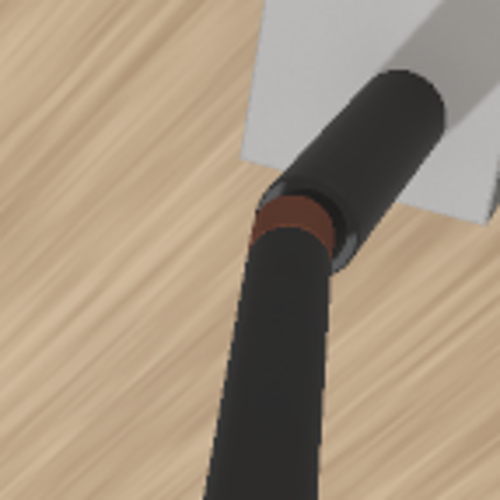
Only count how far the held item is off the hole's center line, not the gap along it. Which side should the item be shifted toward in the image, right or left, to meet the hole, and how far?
Right, 1.1 mm

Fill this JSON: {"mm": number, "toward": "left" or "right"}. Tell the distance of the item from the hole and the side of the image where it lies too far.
{"mm": 1.1, "toward": "left"}

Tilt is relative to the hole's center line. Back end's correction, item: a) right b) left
b
